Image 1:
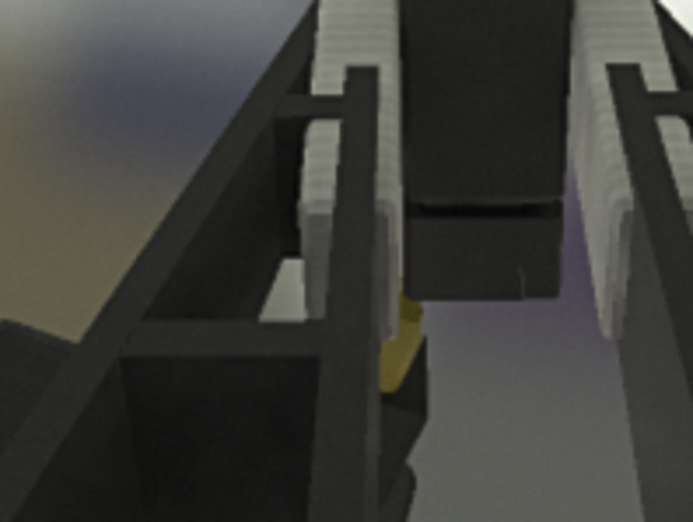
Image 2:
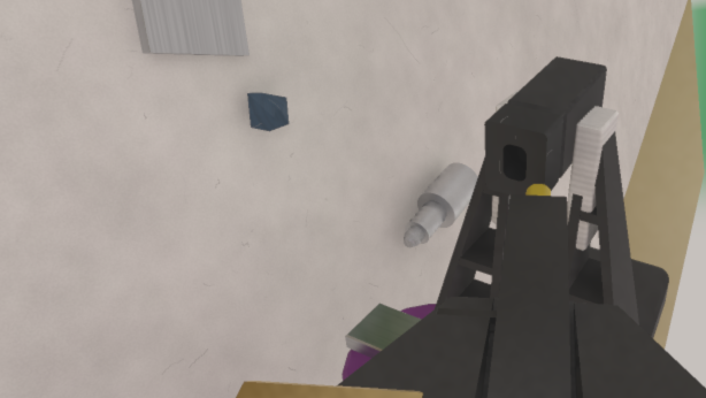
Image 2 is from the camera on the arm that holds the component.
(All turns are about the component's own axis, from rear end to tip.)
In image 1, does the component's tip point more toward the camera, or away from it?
Toward
